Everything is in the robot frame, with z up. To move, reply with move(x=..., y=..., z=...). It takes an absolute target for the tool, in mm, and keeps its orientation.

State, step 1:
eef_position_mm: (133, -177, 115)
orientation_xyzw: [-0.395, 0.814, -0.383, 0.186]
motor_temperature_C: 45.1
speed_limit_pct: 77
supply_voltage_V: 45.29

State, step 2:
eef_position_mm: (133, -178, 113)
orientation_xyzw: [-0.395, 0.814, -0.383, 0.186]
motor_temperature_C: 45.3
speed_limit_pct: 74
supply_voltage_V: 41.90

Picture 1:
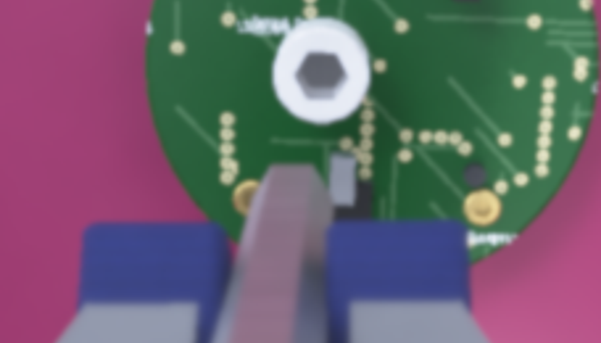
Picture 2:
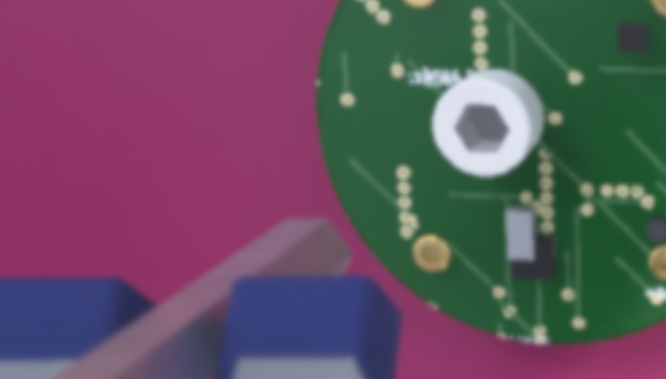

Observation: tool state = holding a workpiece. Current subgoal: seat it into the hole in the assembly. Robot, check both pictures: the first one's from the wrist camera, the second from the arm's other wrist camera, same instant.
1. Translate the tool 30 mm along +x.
move(x=163, y=-178, z=113)
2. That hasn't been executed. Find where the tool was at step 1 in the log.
(133, -177, 115)
